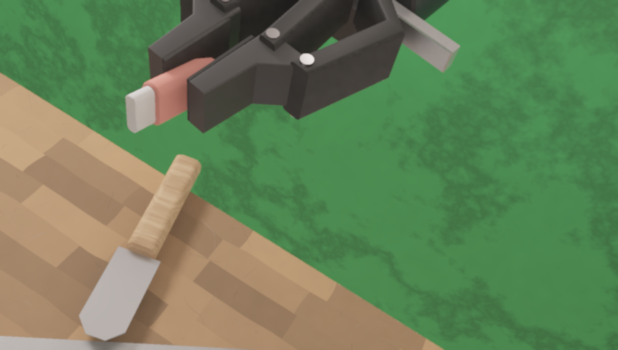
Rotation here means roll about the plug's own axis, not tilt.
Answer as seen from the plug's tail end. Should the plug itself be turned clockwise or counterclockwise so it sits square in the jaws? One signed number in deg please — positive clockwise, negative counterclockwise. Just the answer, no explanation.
-11.3
